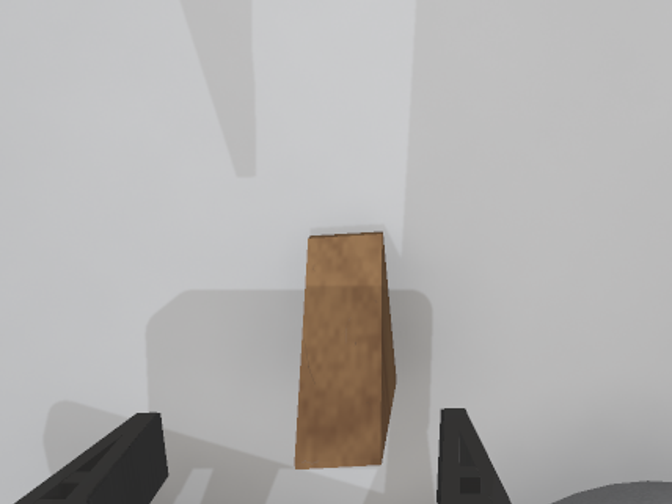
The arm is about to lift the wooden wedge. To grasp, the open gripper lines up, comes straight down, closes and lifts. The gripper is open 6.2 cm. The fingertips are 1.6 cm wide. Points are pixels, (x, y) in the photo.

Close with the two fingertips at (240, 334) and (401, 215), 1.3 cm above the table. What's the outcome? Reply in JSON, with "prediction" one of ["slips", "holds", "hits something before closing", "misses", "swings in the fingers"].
{"prediction": "slips"}
